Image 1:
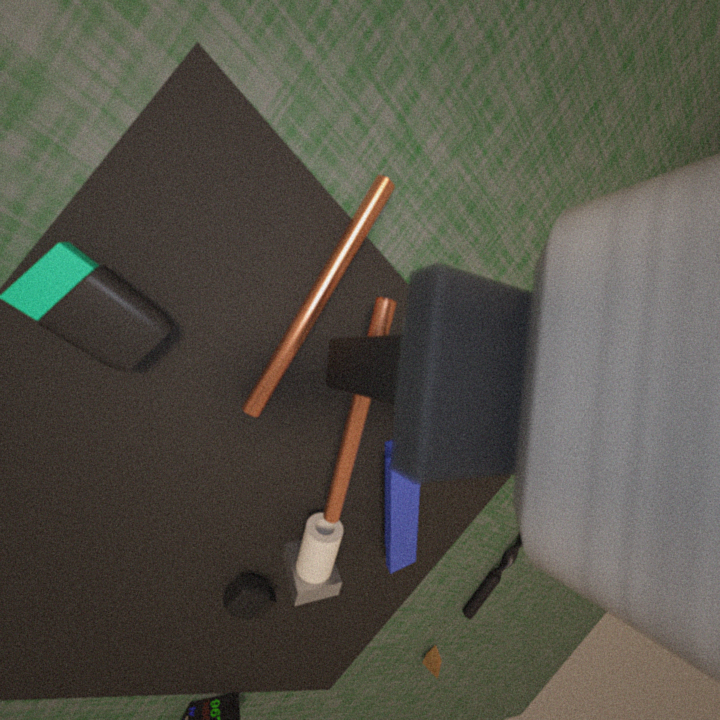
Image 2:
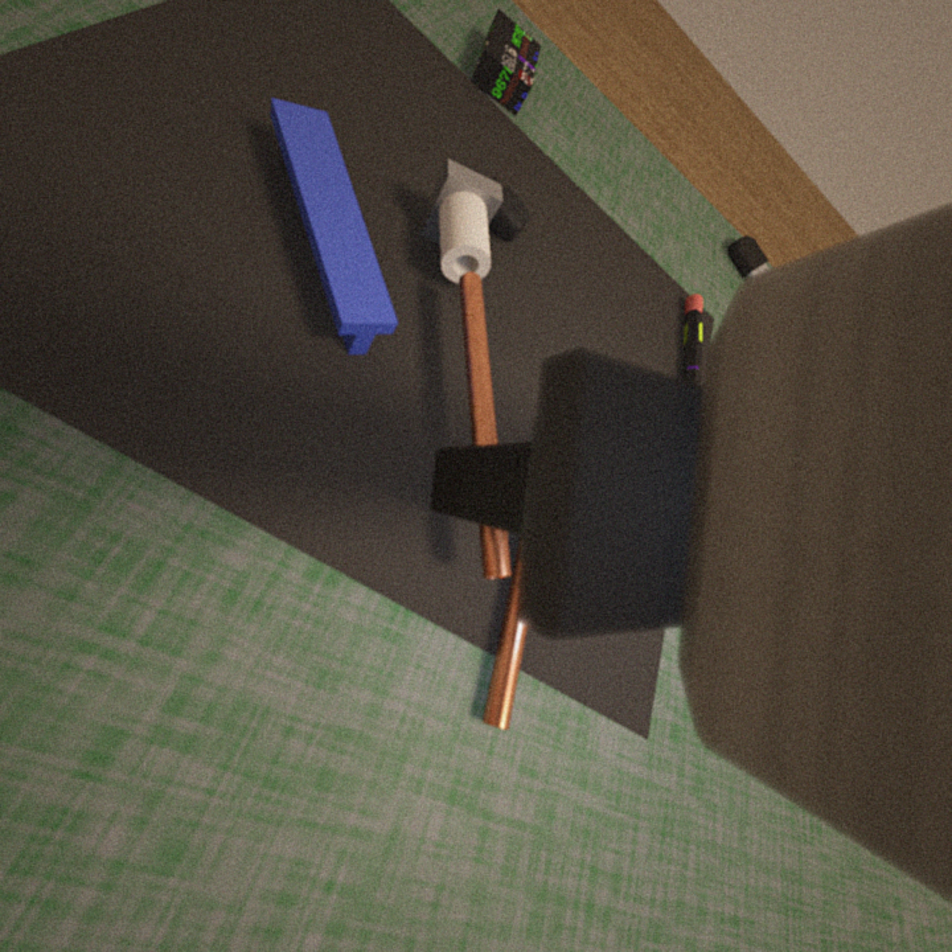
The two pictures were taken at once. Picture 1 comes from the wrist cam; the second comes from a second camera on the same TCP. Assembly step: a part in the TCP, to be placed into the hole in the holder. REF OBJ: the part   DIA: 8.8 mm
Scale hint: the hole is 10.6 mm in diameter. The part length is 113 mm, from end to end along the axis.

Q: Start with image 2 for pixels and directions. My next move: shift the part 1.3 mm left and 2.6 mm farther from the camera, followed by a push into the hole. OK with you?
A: Yes. It's already straight, so go ahead.

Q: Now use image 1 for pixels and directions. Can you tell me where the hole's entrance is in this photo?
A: (325, 527)

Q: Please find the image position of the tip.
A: (331, 516)

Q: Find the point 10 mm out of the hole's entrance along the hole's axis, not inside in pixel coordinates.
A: (329, 512)

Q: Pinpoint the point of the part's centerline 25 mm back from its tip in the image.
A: (341, 476)

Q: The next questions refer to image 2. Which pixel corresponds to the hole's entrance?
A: (465, 265)

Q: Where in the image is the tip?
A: (470, 280)

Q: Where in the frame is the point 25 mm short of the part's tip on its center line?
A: (475, 335)

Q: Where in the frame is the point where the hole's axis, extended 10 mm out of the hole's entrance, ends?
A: (467, 285)

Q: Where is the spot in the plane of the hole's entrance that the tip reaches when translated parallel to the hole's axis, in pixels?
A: (468, 260)

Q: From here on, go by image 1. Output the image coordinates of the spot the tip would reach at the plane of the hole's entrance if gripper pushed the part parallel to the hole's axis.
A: (327, 531)

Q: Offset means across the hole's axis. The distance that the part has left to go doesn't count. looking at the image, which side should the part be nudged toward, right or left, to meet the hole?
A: left
